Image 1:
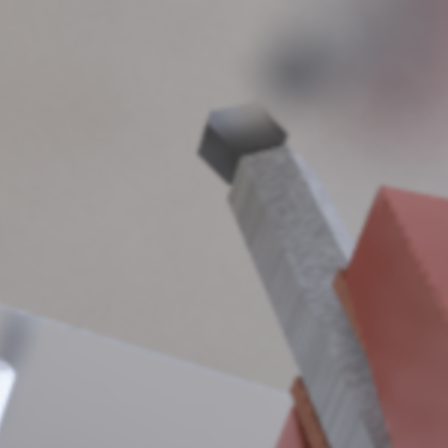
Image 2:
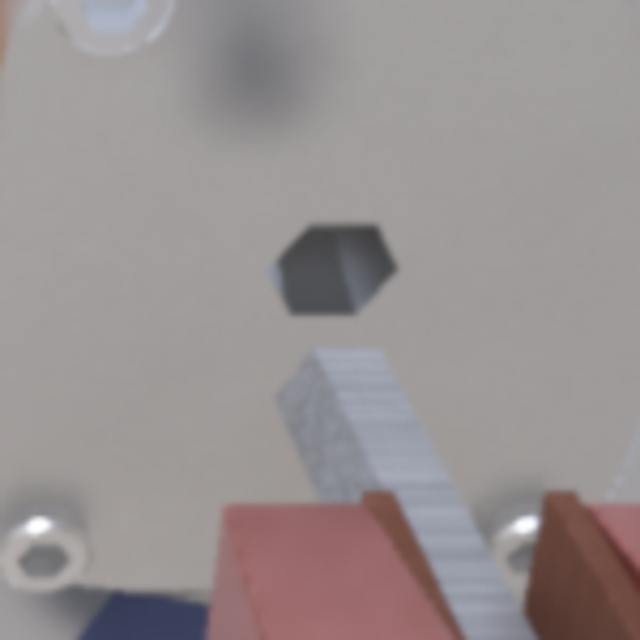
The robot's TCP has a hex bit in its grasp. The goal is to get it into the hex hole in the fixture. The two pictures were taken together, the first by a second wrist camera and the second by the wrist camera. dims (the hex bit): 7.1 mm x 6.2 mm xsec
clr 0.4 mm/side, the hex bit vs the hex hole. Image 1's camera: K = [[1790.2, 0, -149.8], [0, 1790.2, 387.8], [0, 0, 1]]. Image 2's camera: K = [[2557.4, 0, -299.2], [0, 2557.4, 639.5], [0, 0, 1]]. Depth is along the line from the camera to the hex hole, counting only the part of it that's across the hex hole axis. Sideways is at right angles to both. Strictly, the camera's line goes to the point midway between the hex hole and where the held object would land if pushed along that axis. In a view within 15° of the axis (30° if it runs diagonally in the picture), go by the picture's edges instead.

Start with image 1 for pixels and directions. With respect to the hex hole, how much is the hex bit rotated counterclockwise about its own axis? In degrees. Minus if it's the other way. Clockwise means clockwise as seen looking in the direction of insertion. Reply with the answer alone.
0
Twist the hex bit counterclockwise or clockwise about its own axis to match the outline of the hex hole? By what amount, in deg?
0°
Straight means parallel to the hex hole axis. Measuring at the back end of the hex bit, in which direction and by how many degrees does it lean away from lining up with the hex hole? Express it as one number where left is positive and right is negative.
-16°
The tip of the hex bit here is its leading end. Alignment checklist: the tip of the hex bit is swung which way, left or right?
left
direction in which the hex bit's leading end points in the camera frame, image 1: [0.00, -0.52, 0.86]
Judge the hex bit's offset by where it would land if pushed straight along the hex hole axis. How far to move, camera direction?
2.3 mm away from the camera.
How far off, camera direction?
2.3 mm too close to the camera.
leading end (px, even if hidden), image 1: [270, 183]
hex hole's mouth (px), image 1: [242, 143]
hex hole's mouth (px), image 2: [332, 270]
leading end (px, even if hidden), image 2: [337, 394]
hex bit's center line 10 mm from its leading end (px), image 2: [378, 478]
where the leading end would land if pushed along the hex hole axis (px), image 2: [296, 235]
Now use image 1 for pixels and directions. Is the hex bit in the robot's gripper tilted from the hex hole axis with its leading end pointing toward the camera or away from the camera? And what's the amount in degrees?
2° toward
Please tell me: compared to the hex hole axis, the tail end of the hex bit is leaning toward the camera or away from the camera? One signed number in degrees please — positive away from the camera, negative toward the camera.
+2
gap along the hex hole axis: 14.1 mm
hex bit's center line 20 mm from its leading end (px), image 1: [329, 306]
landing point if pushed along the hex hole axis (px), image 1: [281, 124]
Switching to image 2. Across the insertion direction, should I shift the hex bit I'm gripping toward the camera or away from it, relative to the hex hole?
I should shift it away from the camera.
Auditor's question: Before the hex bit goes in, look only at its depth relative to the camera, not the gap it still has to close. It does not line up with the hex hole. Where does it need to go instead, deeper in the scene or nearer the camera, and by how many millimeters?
Deeper in the scene, 3.4 mm
